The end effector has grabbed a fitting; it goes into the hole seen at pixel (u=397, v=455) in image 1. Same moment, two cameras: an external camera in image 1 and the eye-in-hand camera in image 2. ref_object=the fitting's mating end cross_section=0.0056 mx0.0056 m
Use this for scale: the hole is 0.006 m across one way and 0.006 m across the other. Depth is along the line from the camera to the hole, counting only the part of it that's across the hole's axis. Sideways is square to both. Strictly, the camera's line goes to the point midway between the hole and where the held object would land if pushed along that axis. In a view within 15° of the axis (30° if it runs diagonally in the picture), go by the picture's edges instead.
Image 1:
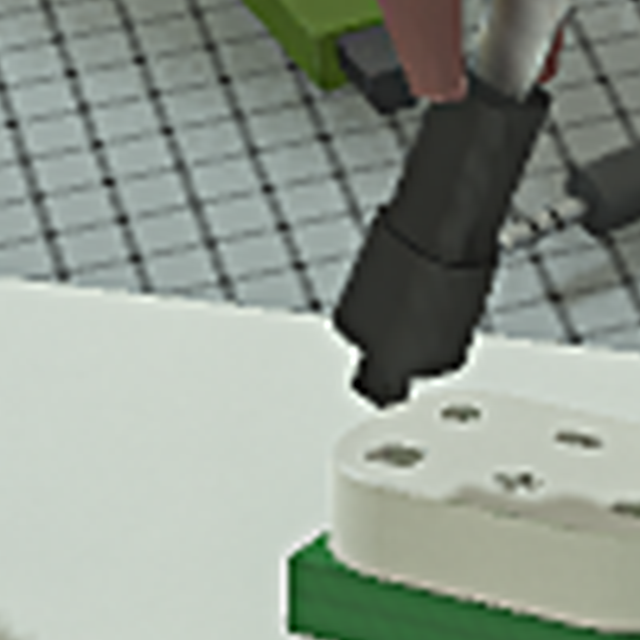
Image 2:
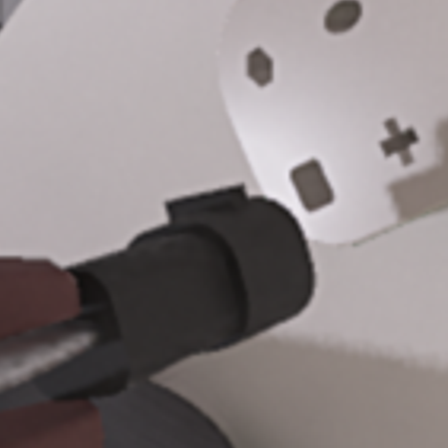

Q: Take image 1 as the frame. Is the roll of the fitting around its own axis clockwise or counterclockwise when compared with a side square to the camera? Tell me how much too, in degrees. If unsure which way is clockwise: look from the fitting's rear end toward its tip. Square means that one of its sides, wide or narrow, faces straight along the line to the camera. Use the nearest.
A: Unclear from this view: somewhere between 85° clockwise and 23° clockwise. I'd look again from closer, or from another side.
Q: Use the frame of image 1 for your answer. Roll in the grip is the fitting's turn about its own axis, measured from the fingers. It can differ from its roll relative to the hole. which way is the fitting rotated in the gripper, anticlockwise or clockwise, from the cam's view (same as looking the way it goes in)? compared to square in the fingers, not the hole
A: anticlockwise
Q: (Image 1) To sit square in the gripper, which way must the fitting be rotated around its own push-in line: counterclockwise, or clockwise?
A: It must be rotated clockwise, by 14 degrees.
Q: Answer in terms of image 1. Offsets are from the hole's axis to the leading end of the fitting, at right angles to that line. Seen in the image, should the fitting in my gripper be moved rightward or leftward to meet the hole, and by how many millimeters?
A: Rightward, 2.4 mm
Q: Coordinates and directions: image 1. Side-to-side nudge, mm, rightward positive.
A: 2.4 mm
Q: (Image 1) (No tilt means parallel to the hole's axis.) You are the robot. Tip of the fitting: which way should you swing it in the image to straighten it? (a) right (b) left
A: a
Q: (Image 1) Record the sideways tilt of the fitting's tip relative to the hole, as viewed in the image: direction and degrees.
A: Left, 17°
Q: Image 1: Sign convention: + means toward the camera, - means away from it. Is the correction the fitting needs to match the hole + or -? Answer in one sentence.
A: The correction is -.
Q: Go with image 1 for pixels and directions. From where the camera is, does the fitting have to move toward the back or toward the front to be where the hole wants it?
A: back
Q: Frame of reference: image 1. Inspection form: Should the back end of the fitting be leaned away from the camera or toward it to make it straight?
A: The back end should be leaned 10° away from the camera.
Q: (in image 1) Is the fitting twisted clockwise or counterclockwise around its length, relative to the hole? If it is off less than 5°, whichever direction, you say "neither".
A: clockwise
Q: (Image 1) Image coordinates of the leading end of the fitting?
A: (378, 393)
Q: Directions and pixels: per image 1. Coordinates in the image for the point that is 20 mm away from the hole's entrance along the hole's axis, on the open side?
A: (400, 296)
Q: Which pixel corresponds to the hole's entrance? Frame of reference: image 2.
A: (311, 185)
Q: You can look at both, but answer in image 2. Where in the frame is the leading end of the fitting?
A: (279, 249)
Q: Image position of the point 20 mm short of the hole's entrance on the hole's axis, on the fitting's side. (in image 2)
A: (195, 229)
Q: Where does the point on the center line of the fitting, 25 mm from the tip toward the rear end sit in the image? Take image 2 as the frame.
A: (172, 294)
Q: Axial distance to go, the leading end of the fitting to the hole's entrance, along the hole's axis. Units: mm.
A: 9.8 mm
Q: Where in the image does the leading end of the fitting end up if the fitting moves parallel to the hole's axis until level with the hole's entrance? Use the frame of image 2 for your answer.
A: (332, 226)
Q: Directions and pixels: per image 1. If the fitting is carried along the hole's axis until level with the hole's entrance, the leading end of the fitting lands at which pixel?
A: (376, 470)
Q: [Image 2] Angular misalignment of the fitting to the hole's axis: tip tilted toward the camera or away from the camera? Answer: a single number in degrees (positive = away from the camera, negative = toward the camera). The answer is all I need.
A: 20
